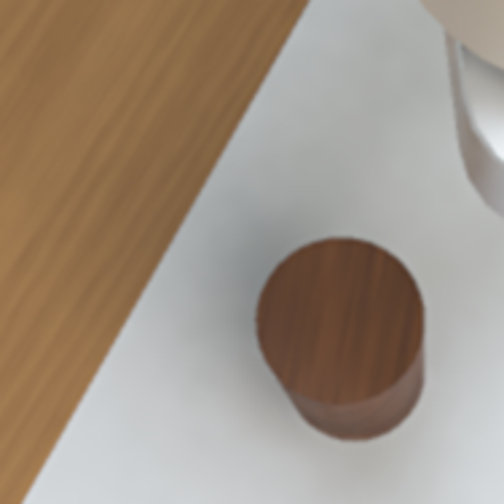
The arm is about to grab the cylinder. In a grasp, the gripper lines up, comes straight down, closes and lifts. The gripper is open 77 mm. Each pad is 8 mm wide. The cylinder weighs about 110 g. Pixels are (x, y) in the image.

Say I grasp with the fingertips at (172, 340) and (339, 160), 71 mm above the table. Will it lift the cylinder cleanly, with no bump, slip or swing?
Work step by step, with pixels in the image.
Way in: clear.
Between the pads: nothing. They close 11 mm to the side of it.
Answer: No
